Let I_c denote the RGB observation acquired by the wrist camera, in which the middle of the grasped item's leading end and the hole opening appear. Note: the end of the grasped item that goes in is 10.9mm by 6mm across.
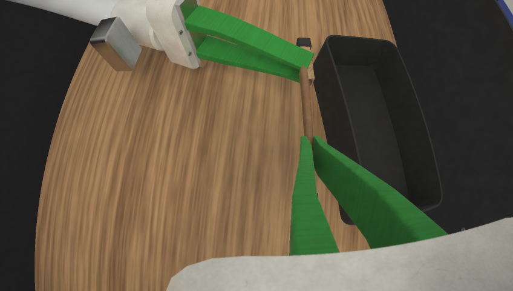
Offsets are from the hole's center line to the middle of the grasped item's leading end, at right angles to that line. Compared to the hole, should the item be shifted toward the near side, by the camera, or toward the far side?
Toward the far side, 23.4 mm.
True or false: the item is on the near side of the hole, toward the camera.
True
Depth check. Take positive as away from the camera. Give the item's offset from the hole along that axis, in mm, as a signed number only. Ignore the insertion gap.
-23.4
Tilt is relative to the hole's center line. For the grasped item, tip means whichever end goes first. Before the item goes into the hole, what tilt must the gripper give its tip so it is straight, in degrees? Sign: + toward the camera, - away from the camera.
-3°
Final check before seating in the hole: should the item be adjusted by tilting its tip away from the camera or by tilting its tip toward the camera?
It should be adjusted by tilting its tip 3° away from the camera.
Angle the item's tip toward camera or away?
away
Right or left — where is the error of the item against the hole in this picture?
Left
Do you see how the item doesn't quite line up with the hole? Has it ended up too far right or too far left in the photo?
It's ended up too far left.
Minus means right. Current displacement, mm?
2.8 mm
